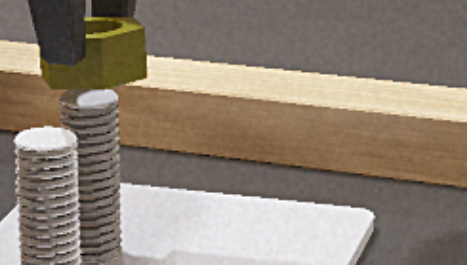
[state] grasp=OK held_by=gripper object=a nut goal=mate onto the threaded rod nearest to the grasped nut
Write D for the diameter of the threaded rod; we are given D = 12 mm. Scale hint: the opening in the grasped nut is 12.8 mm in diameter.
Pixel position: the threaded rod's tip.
(88, 95)

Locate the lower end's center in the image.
(93, 78)

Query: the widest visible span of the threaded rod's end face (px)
59 px

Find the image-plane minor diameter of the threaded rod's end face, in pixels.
19 px

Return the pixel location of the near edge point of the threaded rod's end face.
(88, 105)

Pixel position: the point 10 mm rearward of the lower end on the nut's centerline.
(90, 28)

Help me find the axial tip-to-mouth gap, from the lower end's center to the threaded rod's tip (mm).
3.3 mm

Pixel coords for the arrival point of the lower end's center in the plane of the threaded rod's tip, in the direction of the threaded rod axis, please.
(94, 93)

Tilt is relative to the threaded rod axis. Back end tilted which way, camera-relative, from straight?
Away from the camera.

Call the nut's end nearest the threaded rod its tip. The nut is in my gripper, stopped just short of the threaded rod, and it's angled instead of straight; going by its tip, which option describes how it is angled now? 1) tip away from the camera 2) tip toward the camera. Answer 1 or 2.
2

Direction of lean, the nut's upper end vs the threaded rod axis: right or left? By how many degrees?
left, 3°

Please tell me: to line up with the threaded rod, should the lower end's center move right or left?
left

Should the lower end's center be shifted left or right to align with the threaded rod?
left

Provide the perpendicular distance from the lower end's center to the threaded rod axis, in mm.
1.5 mm
